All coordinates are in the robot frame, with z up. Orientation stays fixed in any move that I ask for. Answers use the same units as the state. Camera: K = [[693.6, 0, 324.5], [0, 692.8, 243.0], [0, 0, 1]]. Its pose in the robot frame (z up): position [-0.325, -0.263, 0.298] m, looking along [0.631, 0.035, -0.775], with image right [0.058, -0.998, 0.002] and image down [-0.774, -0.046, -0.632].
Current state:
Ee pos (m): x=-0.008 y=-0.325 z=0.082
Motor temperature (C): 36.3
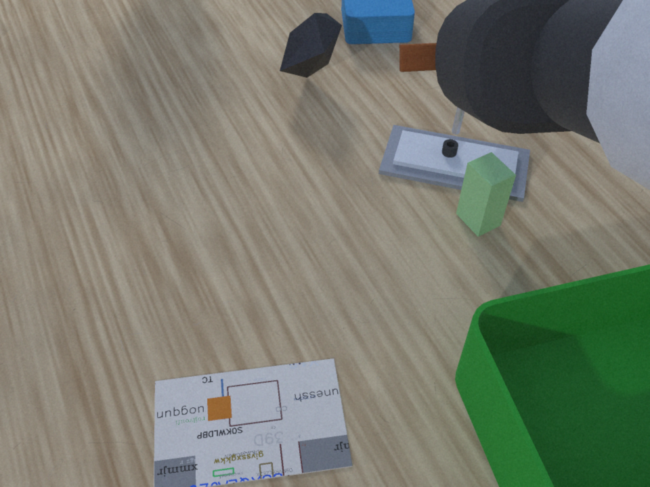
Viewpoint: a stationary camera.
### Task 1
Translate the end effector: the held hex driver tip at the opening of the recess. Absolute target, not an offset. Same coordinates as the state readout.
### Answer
x=-0.008 y=-0.324 z=0.073
